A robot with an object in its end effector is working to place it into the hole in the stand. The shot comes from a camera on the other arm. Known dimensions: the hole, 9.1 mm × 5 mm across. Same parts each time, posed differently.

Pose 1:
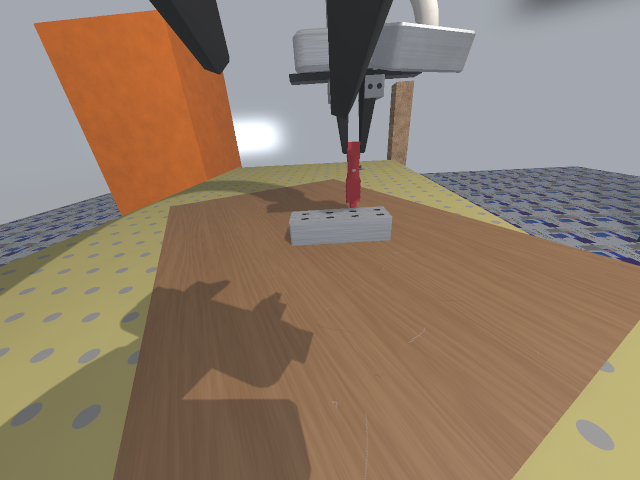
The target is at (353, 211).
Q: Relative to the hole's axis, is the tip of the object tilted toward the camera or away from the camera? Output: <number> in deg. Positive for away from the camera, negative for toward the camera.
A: 0

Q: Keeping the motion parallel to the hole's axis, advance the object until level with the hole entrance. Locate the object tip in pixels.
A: (353, 211)

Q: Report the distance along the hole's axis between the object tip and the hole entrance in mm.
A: 5 mm

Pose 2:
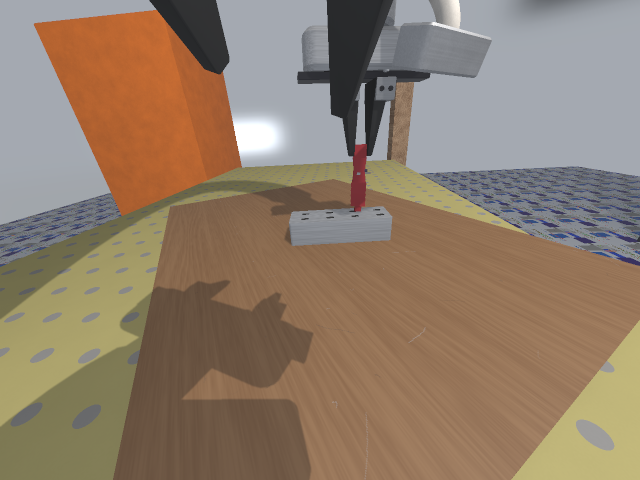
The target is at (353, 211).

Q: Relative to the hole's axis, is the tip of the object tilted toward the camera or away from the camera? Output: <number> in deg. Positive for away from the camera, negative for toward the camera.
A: 0

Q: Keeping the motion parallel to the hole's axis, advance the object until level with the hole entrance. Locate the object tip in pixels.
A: (357, 213)

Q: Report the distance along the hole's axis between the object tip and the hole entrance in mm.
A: 2 mm

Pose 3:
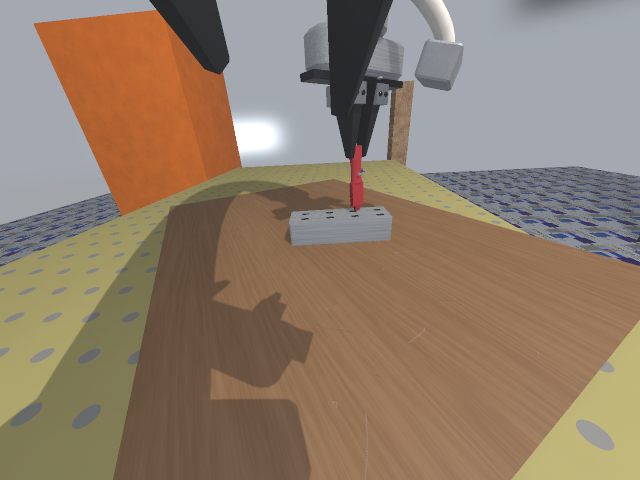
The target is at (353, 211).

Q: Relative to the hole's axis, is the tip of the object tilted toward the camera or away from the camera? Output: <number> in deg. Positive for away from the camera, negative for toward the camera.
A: 3

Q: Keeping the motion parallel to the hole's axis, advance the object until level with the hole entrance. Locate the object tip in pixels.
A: (357, 210)

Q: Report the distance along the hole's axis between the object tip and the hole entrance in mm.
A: 0 mm

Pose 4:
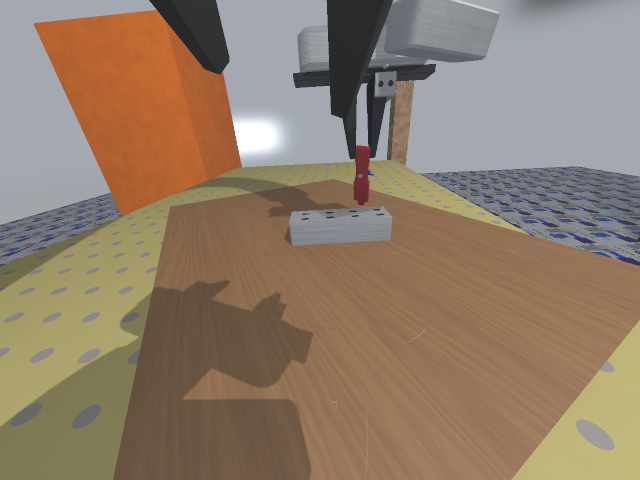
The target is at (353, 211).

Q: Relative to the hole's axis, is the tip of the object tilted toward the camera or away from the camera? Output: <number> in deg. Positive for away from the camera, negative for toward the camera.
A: 26

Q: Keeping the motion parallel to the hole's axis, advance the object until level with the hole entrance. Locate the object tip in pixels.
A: (360, 210)

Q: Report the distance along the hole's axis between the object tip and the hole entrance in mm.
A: 8 mm

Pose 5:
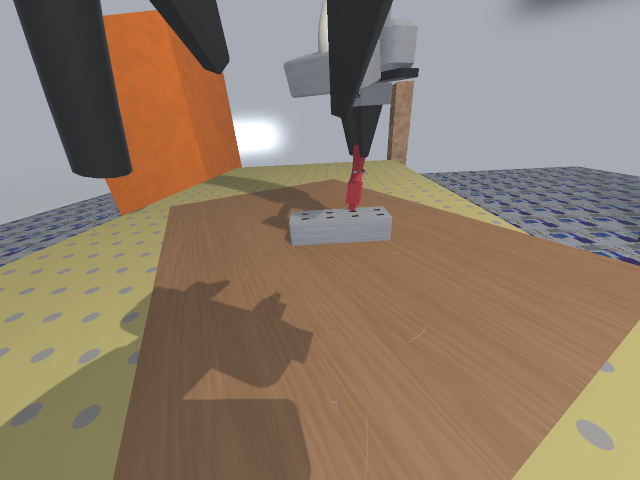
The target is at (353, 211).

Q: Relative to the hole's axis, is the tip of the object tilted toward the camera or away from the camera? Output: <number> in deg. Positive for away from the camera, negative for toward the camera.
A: -9

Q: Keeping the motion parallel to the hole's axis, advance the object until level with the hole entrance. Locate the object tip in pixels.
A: (351, 211)

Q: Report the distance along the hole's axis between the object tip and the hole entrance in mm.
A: 2 mm

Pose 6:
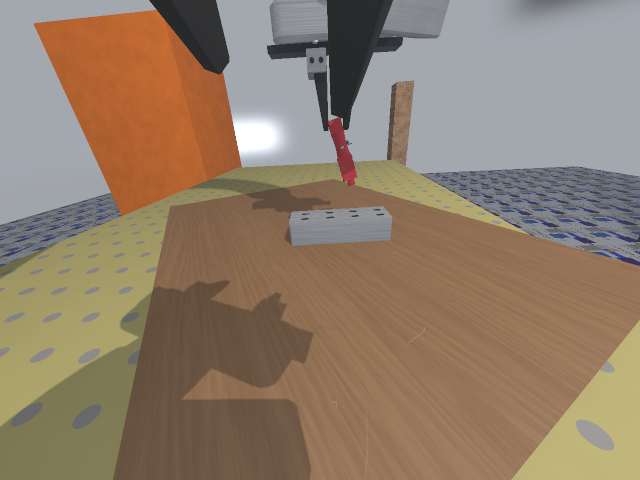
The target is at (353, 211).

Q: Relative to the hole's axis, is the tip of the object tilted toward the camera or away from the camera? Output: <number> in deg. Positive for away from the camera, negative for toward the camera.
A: 2

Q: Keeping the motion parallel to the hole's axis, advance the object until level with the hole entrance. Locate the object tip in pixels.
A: (351, 209)

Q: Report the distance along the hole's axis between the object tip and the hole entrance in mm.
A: 30 mm

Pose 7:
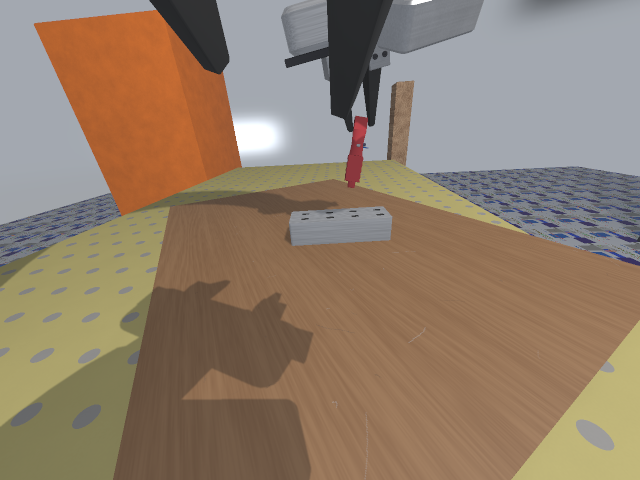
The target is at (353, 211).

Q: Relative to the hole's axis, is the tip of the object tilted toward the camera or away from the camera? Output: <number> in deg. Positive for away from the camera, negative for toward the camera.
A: -15

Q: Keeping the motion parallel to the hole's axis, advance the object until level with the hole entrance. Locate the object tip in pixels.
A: (350, 213)

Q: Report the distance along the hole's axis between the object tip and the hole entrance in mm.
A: 30 mm
